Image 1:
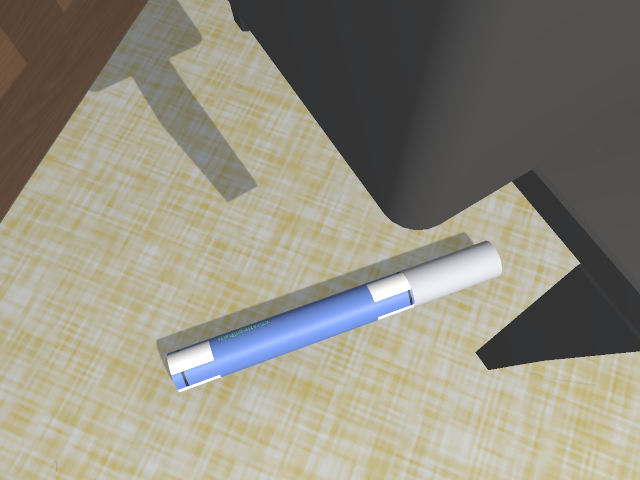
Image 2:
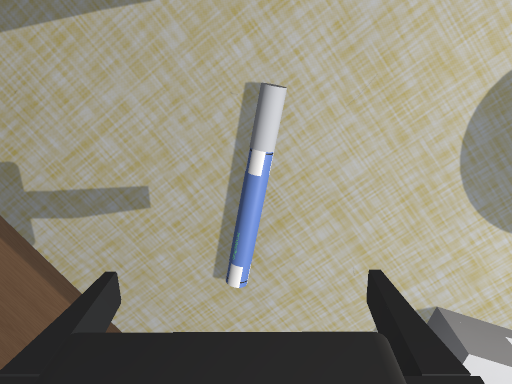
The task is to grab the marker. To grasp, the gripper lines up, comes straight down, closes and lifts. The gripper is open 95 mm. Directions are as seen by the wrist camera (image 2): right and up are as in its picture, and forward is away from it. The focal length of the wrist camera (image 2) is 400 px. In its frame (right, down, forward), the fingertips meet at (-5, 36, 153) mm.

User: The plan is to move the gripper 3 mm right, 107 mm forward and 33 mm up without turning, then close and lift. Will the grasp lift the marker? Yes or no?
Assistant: No

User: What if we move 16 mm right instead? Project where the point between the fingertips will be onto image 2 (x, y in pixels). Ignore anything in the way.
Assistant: (284, 285)

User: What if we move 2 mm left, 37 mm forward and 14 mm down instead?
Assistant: (240, 296)

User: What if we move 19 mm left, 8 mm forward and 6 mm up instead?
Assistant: (195, 266)

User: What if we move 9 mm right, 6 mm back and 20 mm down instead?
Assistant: (265, 344)

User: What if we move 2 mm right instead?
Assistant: (248, 286)

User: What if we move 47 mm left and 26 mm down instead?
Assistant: (120, 353)

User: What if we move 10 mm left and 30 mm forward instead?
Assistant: (221, 270)

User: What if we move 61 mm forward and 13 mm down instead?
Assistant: (246, 282)
